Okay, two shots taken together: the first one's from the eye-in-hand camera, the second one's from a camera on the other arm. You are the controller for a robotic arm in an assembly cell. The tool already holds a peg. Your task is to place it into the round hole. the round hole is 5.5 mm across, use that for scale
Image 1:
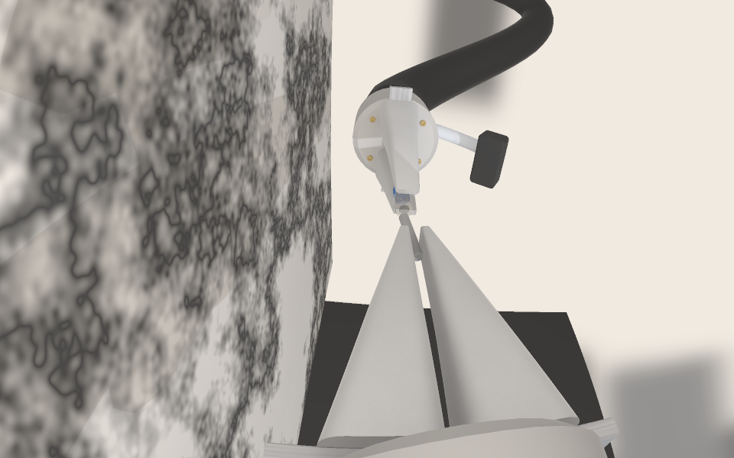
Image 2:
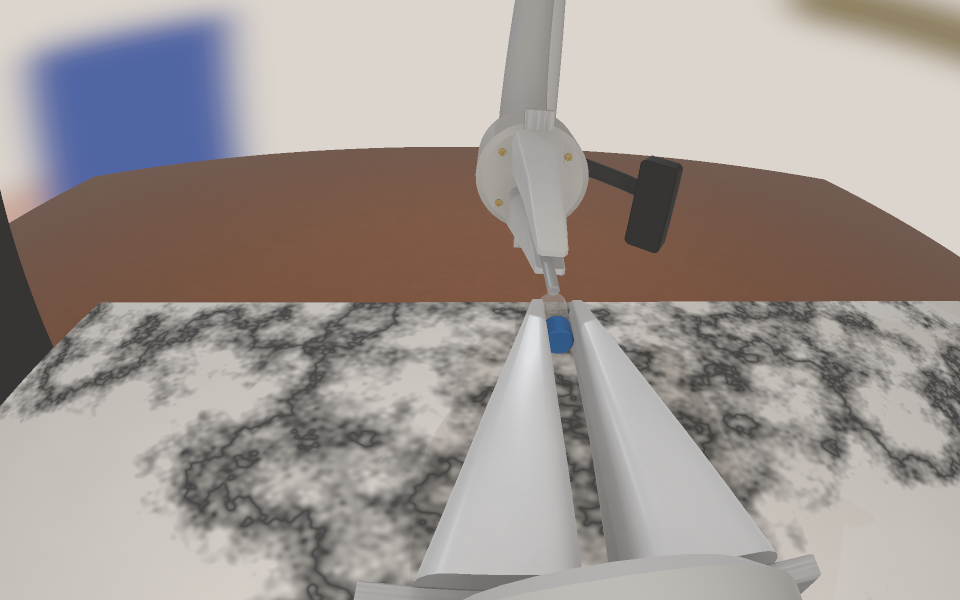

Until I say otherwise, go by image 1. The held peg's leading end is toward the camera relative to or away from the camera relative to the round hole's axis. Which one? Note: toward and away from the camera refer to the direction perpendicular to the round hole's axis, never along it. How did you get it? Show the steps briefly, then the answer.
Image 1: tip at [403, 216], round hole at [404, 209]
Image 2: tip at [553, 291], round hole at [552, 304]
Let g be the gap along the axis, d the offset away from image 1's camera, and s the offset to the right in image 1
s ≈ -0.9 mm
In image 1 it looks 3.5 mm out along the axis: 0.49 g + 0.87 d = 3.5
In image 2 it looks 1.6 mm across the axis (right is positive): -0.89 d + 0.46 s = 1.6
Solving: g = 11.2 mm, d = -2.3 mm
Answer: Toward

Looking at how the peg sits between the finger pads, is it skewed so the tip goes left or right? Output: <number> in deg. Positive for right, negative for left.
-7

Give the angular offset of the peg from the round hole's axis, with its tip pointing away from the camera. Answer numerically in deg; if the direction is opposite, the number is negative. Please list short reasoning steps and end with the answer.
Tip at [403, 216]
30 mm back along its center line: [417, 254]
If it were straight, that would be at [408, 251]
The difference has a component of 4.5 px away from the camera
At about 1.84 px/mm, that's 4.5 / 1.84 = 2.4 mm
Its back end leans asin(2.4 / 30) = 5° that way, so its tip points toward the camera
Answer: -5

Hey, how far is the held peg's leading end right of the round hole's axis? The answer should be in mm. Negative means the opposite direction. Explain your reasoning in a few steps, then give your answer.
Tip at [403, 216], round hole at [404, 209]
Gap along the axis ≈ 11.2 mm
Pushed straight in, it lands at [402, 206]
Its miss has a component of 1.6 px left
Scale that way ≈ 1.87 px/mm
Offset = 1.6 / 1.87 = 0.9 mm
Answer: -0.9

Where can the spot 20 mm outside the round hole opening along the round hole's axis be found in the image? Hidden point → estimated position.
[407, 229]

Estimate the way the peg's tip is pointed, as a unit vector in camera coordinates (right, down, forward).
[-0.12, -0.58, 0.81]

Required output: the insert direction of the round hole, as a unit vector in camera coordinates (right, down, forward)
[0.02, -0.53, 0.85]

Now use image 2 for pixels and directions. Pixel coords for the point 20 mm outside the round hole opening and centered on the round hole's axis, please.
[547, 277]

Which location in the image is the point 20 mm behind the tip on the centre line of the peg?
[547, 262]

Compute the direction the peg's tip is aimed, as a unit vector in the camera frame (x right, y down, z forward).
[0.02, 0.64, -0.76]

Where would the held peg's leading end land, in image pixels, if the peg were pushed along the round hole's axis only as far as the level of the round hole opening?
[557, 307]

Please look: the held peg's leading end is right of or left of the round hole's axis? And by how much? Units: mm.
Right, 1.6 mm

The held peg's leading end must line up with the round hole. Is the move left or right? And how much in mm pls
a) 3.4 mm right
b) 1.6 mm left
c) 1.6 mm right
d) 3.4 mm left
b

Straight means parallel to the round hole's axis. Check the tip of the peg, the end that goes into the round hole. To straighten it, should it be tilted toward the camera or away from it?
Toward the camera

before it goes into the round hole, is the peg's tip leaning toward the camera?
no
